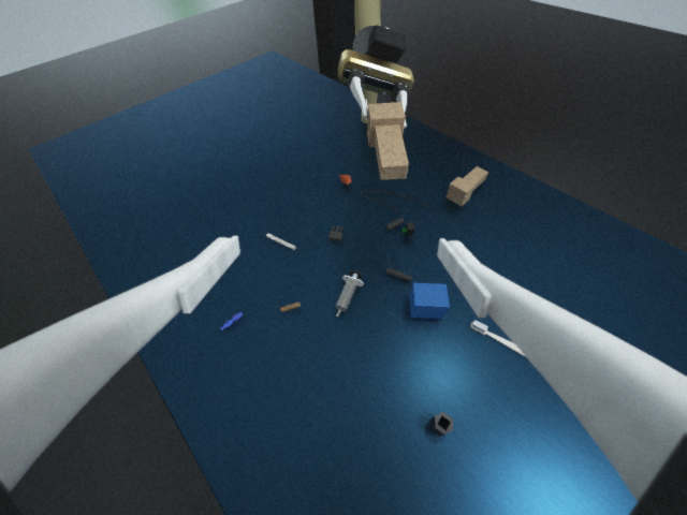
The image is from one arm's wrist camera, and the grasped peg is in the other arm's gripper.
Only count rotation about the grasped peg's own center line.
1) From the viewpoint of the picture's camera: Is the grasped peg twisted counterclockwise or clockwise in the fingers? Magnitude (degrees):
counterclockwise, 19.1 degrees
